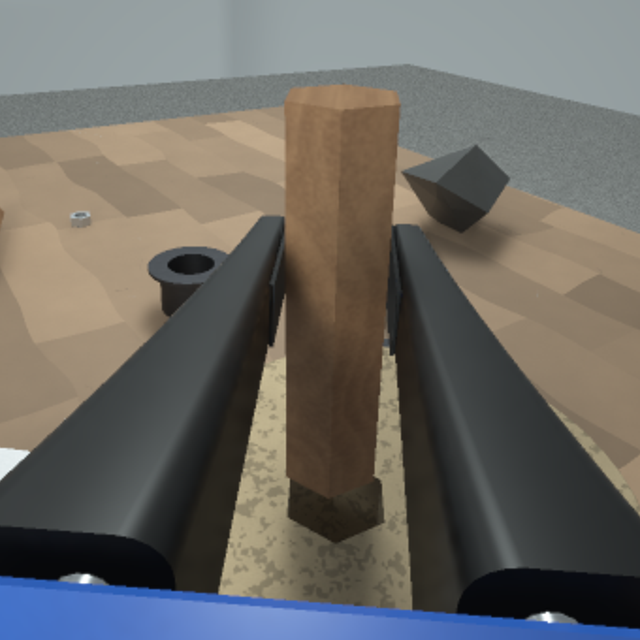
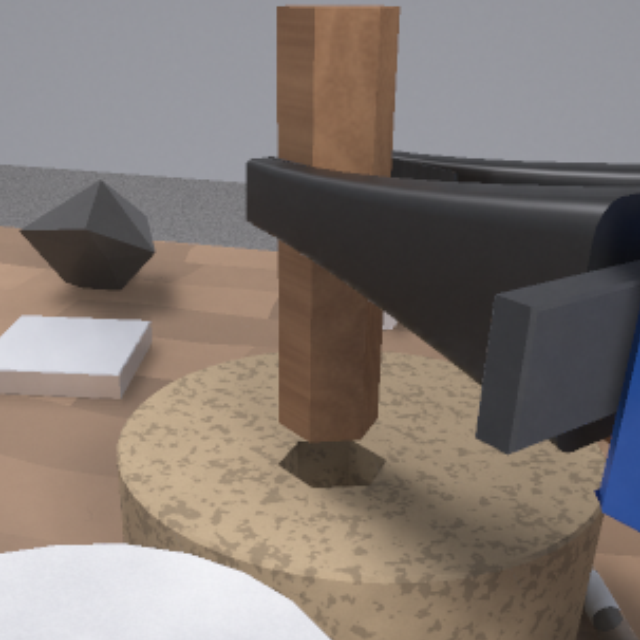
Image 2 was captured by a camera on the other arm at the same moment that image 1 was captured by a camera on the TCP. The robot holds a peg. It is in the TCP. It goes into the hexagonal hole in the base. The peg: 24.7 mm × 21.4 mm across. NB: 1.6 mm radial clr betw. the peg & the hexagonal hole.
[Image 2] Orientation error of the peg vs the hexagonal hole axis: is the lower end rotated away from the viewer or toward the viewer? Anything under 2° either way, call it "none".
none
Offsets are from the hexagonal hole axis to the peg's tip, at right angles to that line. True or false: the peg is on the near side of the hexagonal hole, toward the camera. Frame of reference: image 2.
True
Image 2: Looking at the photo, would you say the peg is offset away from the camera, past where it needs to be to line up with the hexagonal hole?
No
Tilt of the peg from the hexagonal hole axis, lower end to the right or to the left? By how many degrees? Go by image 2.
Right, 1.3°
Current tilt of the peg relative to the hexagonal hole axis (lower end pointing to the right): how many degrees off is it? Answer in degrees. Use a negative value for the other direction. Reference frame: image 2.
1.3
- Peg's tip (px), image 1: [330, 460]
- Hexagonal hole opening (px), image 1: [335, 497]
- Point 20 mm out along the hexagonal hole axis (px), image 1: [340, 438]
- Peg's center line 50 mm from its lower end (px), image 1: [336, 286]
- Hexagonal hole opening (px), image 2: [332, 462]
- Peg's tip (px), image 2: [328, 420]
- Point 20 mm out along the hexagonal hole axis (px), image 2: [336, 391]
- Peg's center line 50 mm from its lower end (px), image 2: [333, 218]
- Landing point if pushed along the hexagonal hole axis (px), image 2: [326, 464]
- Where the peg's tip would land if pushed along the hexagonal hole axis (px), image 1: [328, 497]
